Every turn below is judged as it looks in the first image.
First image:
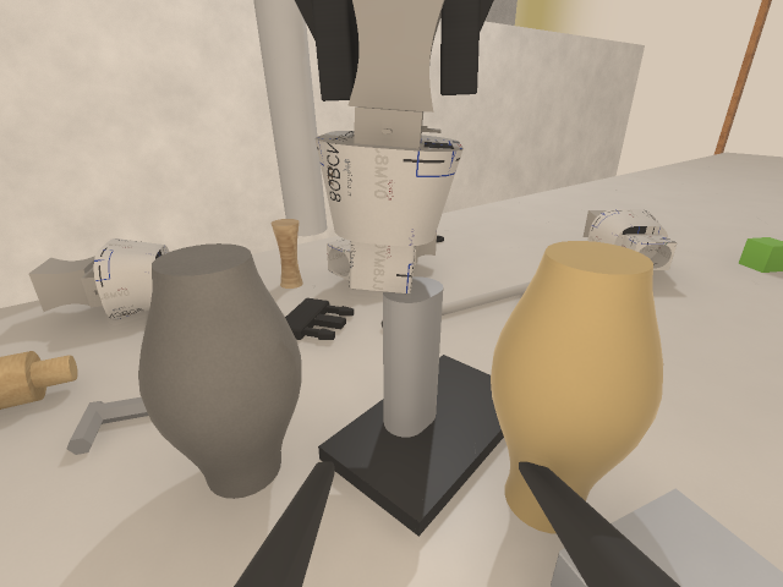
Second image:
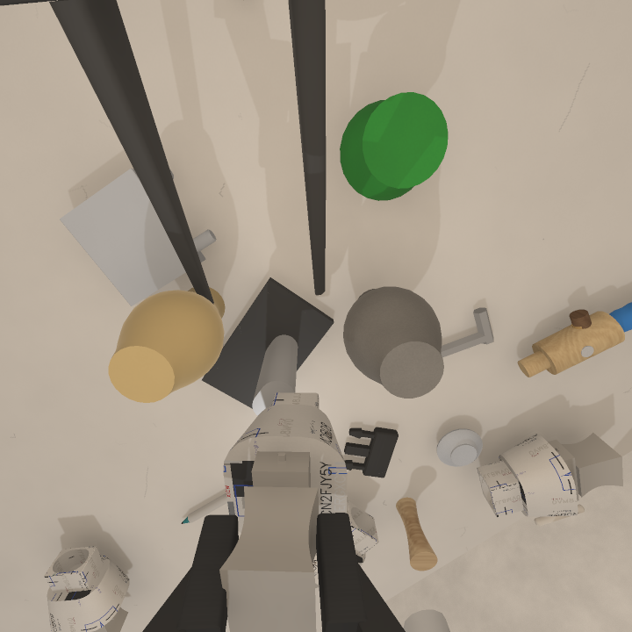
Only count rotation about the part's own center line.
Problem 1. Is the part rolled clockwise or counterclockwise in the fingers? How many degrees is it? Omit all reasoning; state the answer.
Counterclockwise, 4°
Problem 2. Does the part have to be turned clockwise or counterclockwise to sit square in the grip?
Clockwise
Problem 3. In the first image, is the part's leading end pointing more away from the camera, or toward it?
Away
